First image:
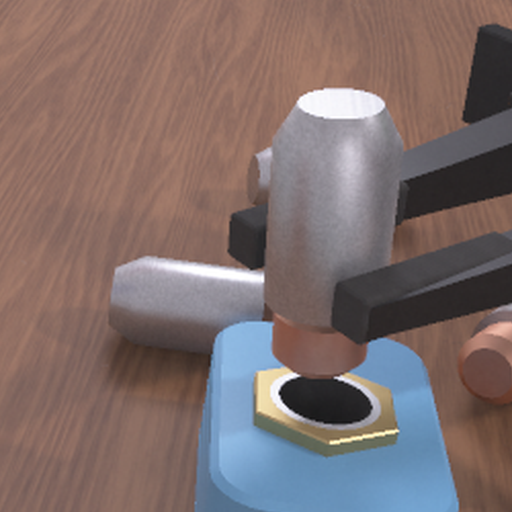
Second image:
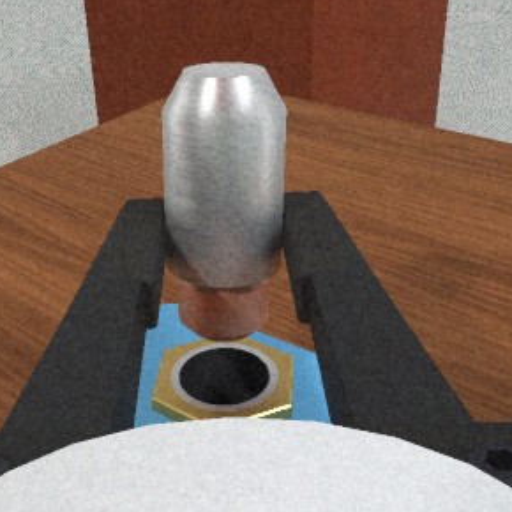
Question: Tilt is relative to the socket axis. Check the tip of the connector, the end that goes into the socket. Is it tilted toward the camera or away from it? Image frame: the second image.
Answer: Toward the camera
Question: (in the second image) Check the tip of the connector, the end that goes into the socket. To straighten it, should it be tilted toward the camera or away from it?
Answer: Away from it
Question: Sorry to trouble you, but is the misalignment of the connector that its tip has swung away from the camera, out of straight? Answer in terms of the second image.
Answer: No
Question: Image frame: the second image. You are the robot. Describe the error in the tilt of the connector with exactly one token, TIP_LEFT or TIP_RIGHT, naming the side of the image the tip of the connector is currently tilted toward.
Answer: TIP_LEFT
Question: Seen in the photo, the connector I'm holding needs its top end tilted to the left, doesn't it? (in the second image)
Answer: Yes
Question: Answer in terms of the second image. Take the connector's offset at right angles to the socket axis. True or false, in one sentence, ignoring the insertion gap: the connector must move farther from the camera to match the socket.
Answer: False, it must not move farther from the camera.
